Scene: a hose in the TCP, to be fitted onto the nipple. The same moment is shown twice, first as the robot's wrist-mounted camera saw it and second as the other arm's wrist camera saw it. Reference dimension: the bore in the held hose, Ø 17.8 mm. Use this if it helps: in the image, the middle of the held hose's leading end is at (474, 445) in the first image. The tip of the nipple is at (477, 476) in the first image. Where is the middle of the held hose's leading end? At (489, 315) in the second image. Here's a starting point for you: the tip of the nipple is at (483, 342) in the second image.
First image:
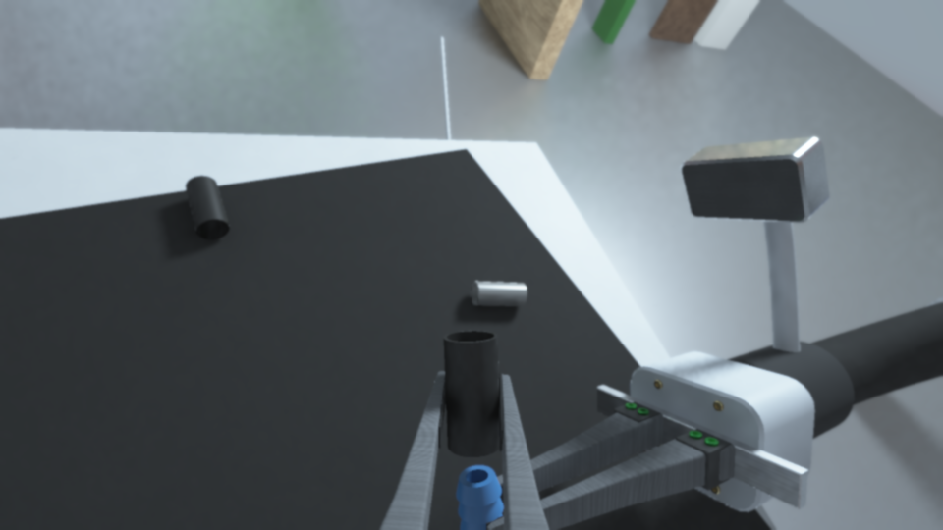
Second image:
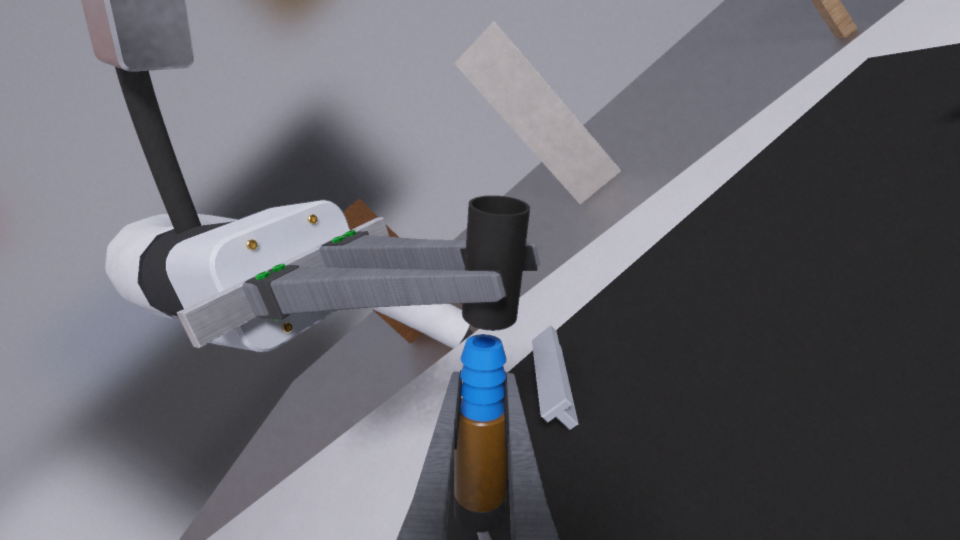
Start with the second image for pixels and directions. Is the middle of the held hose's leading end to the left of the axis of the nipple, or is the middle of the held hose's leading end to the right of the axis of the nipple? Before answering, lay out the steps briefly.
Leading end at (489, 315), nipple at (483, 342)
Gap along the axis ≈ 11.4 mm
Pushed straight on, it lands at (488, 344)
Its miss has a component of 4.6 px right
Scale that way ≈ 2.71 px/mm
Offset = 4.6 / 2.71 = 1.7 mm
Final answer: right
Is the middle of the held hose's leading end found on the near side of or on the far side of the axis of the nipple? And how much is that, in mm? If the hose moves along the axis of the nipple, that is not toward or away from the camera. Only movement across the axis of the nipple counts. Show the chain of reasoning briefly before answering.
The second image: leading end at (489, 315), nipple at (483, 342)
The first image: leading end at (474, 445), nipple at (477, 476)
Let g be the gap along the axis, d the offset away from the second image's camera, and s the offset to the right in the second image
s ≈ 1.7 mm
In the second image it looks 9.5 mm out along the axis: 0.88 g + 0.47 d = 9.5
In the first image it looks 0.2 mm across the axis (right is positive): -0.89 d - 0.46 s = 0.2
Solving: g = 11.4 mm, d = -1.1 mm
Final answer: near side, 1.1 mm
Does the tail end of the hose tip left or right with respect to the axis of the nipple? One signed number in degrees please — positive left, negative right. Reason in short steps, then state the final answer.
Leading end at (489, 315)
30 mm back along its center line: (496, 239)
If it were straight, that would be at (491, 235)
The difference has a component of 4.5 px right
At about 2.97 px/mm, that's 4.5 / 2.97 = 1.5 mm
Its tail end leans asin(1.5 / 30) = 3° that way, so its leading end points left
Final answer: -3
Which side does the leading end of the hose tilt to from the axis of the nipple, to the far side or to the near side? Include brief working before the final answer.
If it were straight, the hose would be seen about 65° from end-on
It's seen about 59° from end-on
Its tail end leans 65 - 59 = 6° to the near side, so its leading end points to the far side
Final answer: far side
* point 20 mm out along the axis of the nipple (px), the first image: (471, 427)
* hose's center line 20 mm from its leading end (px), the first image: (472, 393)
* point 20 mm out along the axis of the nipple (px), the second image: (485, 292)
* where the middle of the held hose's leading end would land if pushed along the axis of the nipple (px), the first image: (477, 472)
